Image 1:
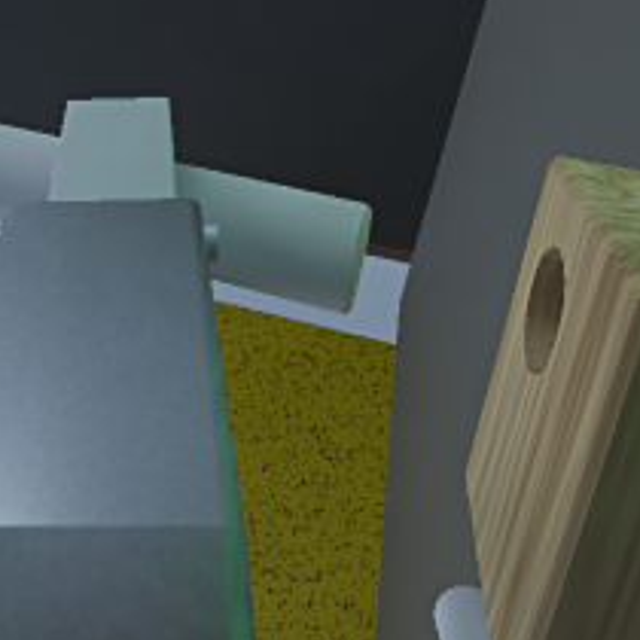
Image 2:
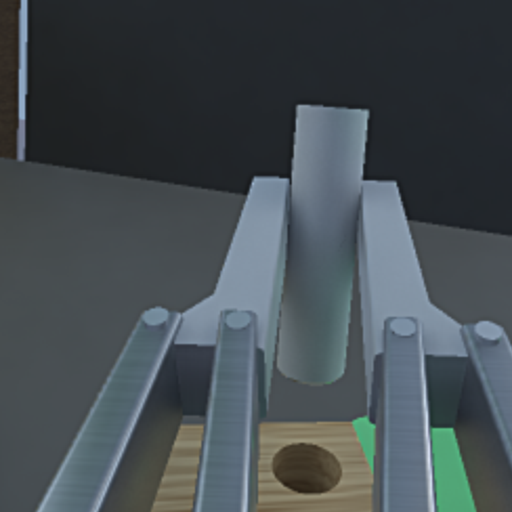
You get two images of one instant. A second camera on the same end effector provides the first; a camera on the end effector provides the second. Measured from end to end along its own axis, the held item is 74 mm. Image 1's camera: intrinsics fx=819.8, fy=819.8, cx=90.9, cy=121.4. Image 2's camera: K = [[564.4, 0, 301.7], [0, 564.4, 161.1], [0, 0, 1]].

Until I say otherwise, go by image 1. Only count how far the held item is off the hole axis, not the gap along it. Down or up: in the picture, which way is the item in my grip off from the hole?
up
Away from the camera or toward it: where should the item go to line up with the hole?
Toward it
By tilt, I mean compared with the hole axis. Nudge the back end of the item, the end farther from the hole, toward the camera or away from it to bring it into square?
Toward the camera
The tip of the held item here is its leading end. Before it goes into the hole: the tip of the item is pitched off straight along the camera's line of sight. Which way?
Toward the lens
